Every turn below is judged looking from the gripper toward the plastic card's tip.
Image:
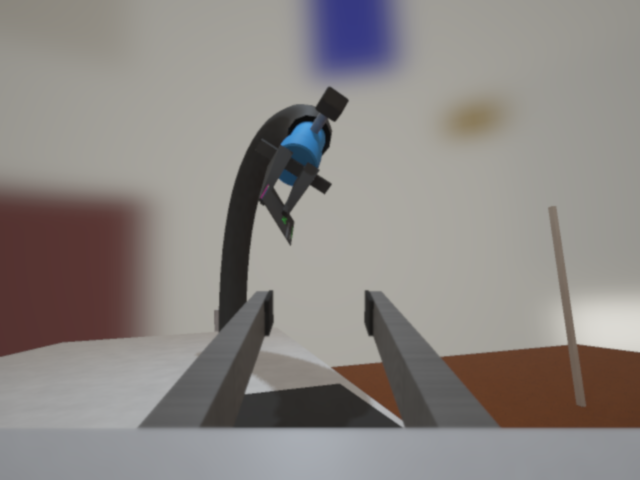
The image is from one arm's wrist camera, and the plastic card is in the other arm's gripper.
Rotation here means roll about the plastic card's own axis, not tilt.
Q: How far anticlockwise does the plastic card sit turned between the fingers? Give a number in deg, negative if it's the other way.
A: 28

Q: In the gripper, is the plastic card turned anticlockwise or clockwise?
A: anticlockwise
